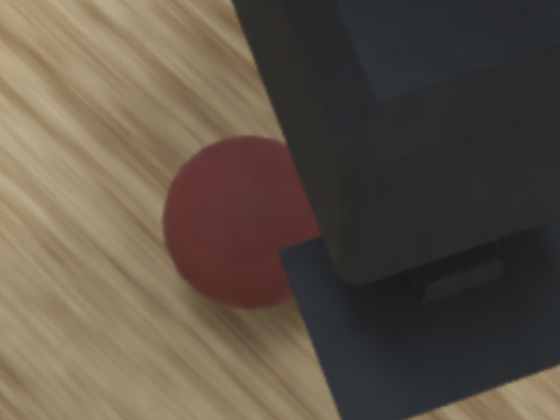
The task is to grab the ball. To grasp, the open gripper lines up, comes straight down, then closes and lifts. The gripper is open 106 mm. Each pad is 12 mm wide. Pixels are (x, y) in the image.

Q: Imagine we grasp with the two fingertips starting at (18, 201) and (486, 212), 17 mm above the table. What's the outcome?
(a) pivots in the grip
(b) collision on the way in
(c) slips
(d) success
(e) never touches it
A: d
